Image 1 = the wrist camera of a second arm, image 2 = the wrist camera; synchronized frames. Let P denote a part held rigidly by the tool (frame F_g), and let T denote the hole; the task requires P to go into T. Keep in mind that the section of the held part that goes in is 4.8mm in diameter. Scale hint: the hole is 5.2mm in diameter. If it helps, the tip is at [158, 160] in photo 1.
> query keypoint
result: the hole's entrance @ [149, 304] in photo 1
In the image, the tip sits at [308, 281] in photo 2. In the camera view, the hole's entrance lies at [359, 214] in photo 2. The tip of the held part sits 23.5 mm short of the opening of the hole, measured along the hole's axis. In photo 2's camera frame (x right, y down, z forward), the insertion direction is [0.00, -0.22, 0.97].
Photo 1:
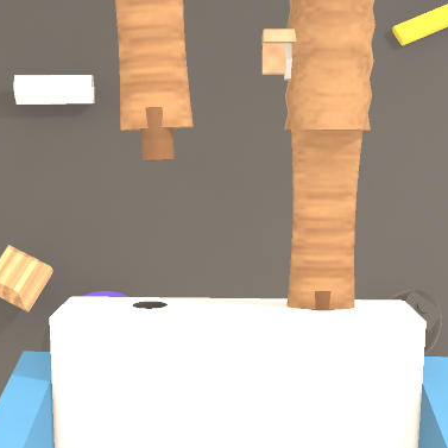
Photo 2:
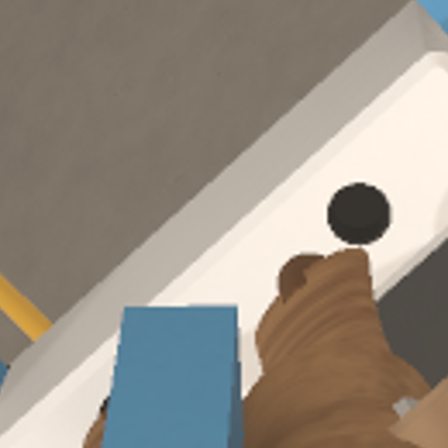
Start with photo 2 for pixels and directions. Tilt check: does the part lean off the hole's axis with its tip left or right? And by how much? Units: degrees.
left, 4.2 deg

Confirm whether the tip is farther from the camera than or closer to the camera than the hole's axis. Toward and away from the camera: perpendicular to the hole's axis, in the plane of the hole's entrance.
closer

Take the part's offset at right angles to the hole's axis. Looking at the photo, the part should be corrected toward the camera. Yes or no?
No
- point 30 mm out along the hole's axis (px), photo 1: [147, 116]
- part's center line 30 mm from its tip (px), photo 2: [336, 426]
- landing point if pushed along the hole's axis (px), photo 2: [312, 198]
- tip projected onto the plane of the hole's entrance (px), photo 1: [160, 310]
